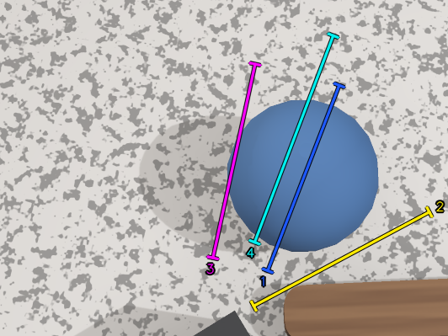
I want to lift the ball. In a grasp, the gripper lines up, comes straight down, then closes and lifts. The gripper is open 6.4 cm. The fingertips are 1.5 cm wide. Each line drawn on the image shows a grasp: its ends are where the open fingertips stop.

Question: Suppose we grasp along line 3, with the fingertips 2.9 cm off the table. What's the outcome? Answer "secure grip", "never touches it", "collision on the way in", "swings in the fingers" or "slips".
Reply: slips
